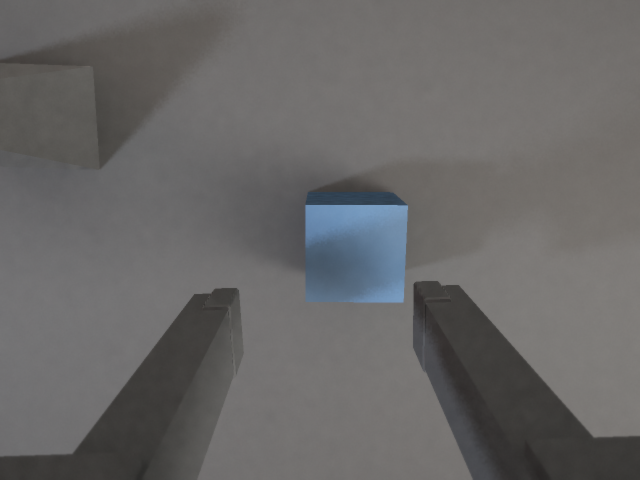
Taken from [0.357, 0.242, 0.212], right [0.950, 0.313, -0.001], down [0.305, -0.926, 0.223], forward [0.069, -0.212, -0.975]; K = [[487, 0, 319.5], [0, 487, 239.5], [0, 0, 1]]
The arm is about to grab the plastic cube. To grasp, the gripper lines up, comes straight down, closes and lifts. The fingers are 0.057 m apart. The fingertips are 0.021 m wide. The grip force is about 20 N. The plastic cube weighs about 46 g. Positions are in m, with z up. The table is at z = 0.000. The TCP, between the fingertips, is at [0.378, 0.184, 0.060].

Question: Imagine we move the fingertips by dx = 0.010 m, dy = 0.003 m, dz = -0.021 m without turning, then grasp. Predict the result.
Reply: The fingers miss it, and close on air.

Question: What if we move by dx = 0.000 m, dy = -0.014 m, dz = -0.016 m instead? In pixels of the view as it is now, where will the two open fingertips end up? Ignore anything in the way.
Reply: [237, 338] and [392, 333]

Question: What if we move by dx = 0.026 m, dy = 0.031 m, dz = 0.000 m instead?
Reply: [345, 260] and [522, 253]

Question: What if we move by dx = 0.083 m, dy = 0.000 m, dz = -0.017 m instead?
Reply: [458, 369] and [610, 364]

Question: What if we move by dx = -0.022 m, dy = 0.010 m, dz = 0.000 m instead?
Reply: [186, 275] and [361, 269]
